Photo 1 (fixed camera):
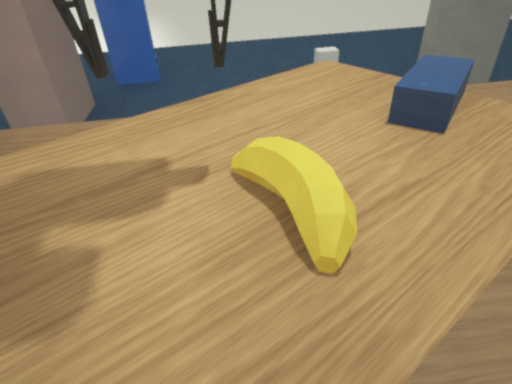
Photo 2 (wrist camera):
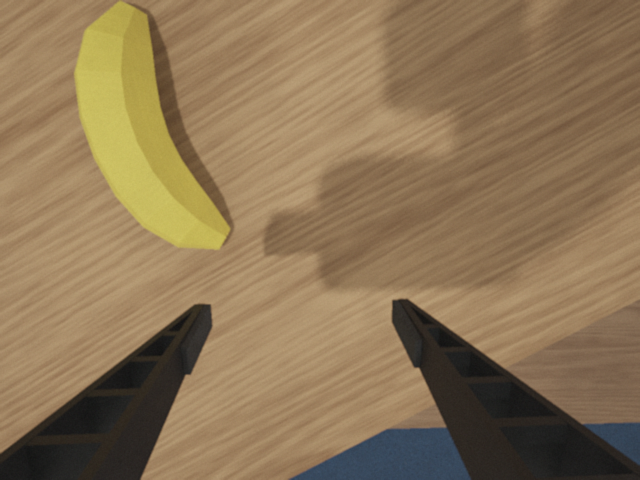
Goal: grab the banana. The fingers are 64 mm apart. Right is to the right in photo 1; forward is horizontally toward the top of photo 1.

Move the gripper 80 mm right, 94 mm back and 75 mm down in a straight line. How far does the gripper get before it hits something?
About 76 mm
